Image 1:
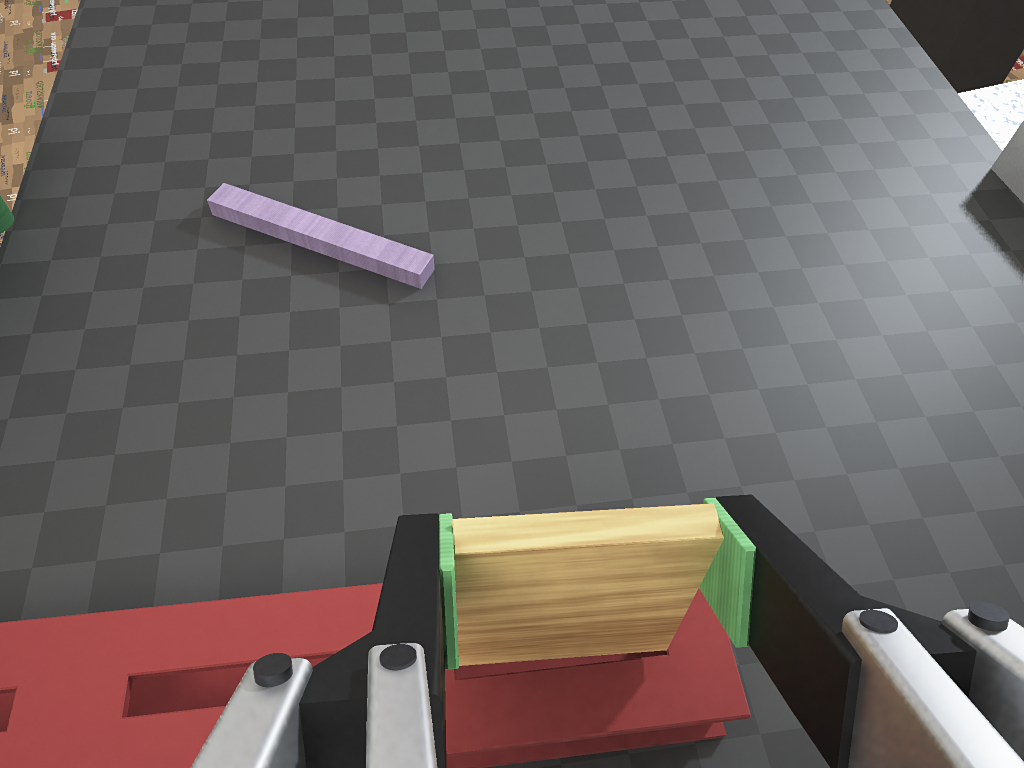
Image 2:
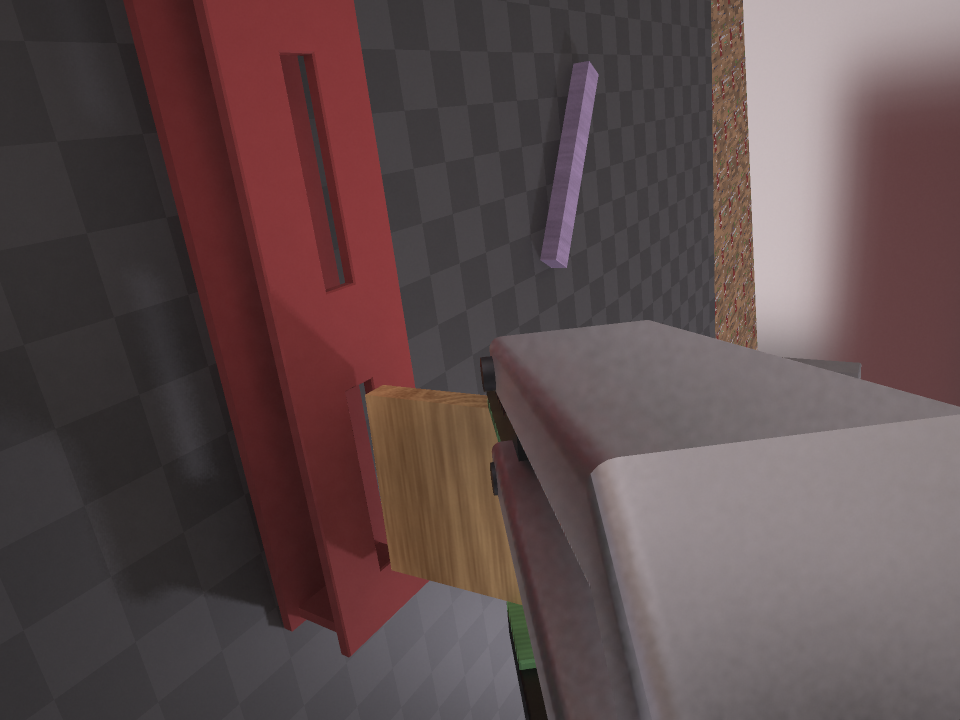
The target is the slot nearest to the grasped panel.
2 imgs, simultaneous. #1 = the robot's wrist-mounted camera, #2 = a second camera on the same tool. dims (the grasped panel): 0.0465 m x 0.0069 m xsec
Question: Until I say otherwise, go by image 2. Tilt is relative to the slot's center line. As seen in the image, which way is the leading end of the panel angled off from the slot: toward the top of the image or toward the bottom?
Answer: bottom
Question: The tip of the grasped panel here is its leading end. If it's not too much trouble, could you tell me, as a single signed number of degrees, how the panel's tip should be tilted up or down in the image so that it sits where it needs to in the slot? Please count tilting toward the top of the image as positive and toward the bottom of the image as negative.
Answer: +2°
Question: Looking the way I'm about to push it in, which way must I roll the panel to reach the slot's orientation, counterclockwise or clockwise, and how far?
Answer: Counterclockwise, 2°.
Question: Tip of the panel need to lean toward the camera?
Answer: No
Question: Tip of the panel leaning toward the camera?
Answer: Yes
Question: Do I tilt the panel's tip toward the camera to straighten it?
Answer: No.
